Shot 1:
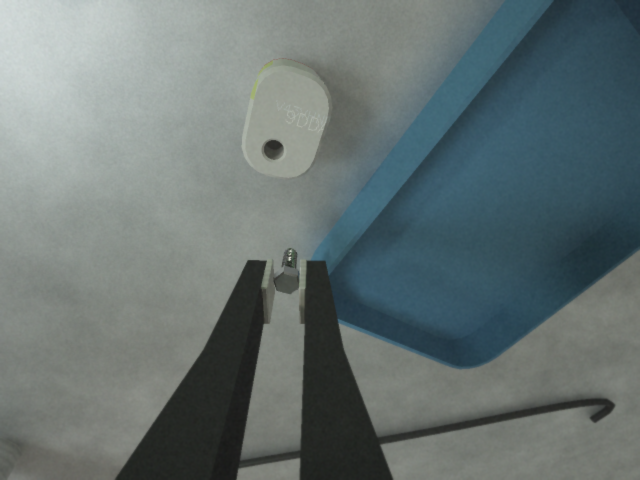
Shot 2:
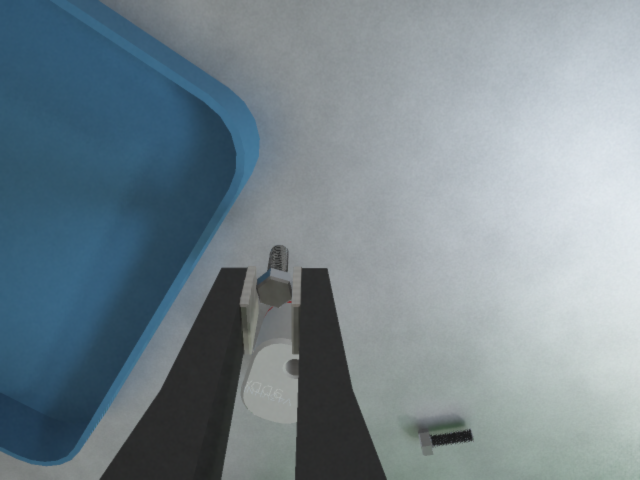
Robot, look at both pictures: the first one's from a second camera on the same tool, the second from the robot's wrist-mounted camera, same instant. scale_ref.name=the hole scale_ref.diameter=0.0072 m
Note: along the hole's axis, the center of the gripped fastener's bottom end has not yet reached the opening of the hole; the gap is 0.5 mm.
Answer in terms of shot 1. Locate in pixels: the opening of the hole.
(274, 150)

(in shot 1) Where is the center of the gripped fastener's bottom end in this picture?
(290, 253)

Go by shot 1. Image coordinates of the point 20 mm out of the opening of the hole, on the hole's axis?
(273, 172)

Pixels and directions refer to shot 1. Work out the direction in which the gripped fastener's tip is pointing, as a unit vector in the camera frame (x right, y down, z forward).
[-0.02, -0.47, 0.88]

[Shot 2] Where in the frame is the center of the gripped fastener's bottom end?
(279, 252)

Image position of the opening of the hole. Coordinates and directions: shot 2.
(295, 368)

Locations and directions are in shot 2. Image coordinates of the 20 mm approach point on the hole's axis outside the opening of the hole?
(287, 410)

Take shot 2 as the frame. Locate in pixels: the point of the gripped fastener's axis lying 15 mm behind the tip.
(276, 278)

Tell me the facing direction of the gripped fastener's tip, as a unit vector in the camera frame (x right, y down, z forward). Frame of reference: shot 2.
[-0.02, -0.47, 0.88]

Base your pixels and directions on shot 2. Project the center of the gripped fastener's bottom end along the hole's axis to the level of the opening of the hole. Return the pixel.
(279, 251)

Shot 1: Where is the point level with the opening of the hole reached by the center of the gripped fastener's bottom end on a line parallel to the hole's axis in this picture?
(290, 253)

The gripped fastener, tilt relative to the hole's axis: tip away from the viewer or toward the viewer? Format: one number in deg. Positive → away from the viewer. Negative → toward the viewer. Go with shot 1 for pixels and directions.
5

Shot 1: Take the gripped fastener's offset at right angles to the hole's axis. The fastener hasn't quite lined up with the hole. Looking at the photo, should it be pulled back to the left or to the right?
It should be pulled back to the left.

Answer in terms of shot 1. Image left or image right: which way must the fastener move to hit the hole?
Image left

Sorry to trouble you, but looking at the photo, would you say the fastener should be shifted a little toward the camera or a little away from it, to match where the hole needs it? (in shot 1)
toward

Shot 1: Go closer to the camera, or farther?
Closer.

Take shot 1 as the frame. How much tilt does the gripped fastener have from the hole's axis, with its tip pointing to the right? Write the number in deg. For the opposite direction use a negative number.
5

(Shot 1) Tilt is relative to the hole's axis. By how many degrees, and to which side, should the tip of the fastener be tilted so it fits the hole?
5° to the left

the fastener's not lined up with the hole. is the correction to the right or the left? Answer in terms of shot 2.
to the right
